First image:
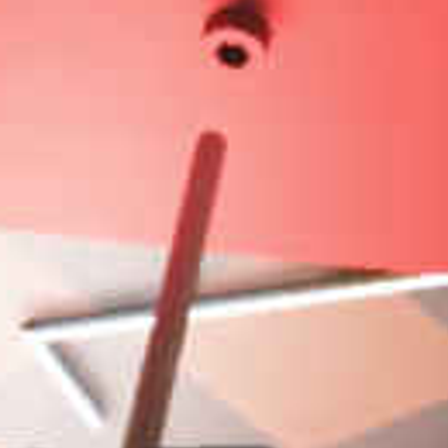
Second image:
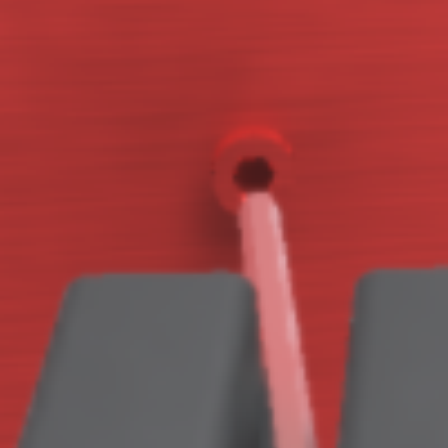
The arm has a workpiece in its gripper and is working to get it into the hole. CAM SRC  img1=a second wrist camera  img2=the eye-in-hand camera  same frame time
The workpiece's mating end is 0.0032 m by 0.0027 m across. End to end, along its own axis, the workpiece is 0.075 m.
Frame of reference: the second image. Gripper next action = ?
It's lined up and straight, so slide it straight in.
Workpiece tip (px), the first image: [212, 139]
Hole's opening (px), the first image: [232, 55]
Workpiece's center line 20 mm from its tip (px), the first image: [176, 296]
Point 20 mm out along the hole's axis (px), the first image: [199, 196]
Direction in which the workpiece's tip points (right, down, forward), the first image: [0.12, -0.68, 0.72]
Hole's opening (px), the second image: [254, 177]
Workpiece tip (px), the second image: [258, 209]
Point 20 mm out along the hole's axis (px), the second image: [262, 238]
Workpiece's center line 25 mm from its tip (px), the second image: [269, 298]
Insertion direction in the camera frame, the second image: [-0.18, -0.06, 0.98]
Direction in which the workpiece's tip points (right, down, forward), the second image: [-0.18, -0.06, 0.98]
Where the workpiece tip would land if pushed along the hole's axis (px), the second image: [254, 174]
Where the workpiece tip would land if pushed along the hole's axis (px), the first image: [232, 57]
